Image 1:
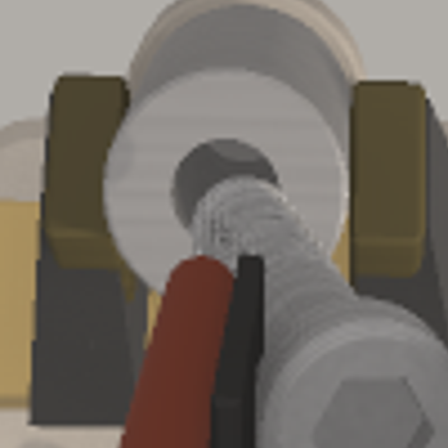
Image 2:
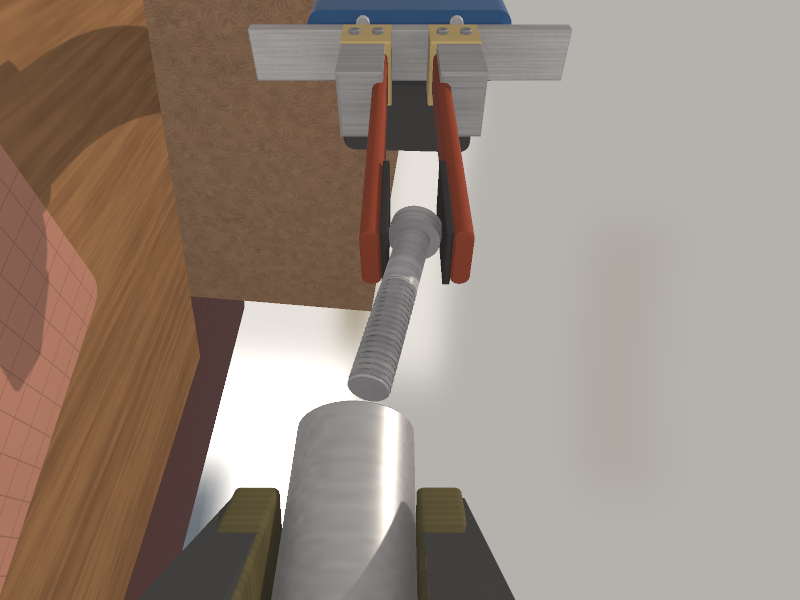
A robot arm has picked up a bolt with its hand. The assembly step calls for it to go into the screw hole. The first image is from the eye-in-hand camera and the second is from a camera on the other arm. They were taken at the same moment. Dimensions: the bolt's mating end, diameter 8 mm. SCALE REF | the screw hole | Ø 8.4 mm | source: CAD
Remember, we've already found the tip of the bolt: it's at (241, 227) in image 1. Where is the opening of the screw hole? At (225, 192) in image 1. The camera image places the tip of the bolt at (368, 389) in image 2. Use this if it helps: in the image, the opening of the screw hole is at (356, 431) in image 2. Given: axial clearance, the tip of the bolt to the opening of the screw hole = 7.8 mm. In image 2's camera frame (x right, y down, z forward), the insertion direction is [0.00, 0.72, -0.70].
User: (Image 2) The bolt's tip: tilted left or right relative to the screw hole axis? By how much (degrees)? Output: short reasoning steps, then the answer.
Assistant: Tip at (368, 389)
30 mm back along its center line: (402, 275)
If it were straight, that would be at (374, 272)
The difference has a component of 28.6 px right
At about 4.65 px/mm, that's 28.6 / 4.65 = 6.2 mm
Its rear end leans asin(6.2 / 30) = 12° that way, so its tip points left
=> 12 deg left
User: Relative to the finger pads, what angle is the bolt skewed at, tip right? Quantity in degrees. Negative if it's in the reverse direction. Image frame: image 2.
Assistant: -12
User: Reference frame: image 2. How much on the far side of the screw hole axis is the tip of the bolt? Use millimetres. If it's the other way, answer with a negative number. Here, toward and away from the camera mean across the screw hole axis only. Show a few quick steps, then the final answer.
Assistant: Image 2: tip at (368, 389), screw hole at (356, 431)
Image 1: tip at (241, 227), screw hole at (225, 192)
Let g be the gap along the axis, d the offset away from image 2's camera, and s the offset to the right in image 2
s ≈ 1.6 mm
In image 2 it looks 7.2 mm out along the axis: 0.87 g - 0.5 d + 0.01 s = 7.2
In image 1 it looks 2.1 mm out along the axis: 0.24 g - 0.93 d - 0.29 s = 2.1
Solving: g = 7.8 mm, d = -0.7 mm
=> -0.7
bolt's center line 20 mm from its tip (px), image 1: (287, 300)
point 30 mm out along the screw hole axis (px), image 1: (199, 300)
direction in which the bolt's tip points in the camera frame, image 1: [-0.17, 0.01, 0.99]
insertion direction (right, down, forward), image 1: [0.03, 0.01, 1.00]
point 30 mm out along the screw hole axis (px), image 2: (364, 300)
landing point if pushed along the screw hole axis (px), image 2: (366, 429)
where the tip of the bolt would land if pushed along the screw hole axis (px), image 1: (246, 202)
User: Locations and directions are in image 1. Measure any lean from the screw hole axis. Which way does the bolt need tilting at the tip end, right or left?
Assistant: Right
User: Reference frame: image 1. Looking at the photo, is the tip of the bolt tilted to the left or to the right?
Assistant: To the left.
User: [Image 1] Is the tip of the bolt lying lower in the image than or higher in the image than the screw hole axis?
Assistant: lower
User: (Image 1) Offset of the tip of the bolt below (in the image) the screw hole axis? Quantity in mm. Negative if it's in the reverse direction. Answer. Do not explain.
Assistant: 0.7
